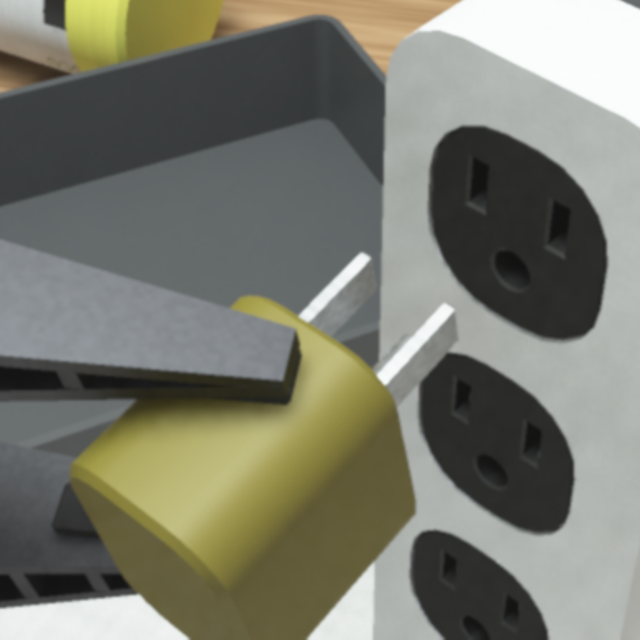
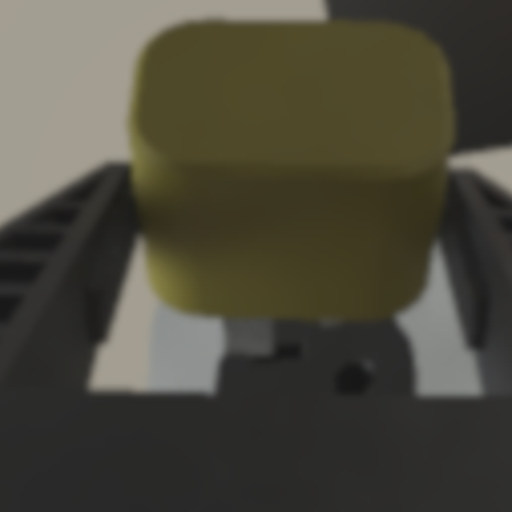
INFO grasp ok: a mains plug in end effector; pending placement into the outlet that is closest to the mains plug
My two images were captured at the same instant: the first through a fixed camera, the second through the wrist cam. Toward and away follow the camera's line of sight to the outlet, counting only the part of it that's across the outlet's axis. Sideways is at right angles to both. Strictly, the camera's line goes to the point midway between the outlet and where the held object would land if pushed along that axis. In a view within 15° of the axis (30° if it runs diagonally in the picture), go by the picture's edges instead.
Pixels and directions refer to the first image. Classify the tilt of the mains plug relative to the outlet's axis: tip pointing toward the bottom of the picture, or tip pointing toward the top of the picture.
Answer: up

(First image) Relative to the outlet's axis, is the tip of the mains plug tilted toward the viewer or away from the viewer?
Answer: toward

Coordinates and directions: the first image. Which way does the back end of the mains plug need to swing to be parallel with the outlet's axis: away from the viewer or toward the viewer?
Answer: toward

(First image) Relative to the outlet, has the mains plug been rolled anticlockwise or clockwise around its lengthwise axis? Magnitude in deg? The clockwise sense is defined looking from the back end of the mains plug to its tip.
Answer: clockwise, 1.4°
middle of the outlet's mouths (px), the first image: (513,237)
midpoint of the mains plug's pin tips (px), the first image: (415,318)
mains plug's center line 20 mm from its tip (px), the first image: (306,435)
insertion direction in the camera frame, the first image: [0.63, -0.49, 0.60]
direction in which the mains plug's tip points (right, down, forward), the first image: [0.62, -0.65, 0.43]
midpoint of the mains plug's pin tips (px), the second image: (287,311)
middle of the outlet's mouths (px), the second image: (313,383)
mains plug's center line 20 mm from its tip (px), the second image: (289,220)
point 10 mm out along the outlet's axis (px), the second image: (299,348)
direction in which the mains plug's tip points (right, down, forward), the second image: [0.00, 0.62, 0.79]
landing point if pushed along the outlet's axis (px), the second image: (316,382)
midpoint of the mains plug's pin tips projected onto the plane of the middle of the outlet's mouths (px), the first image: (513,239)
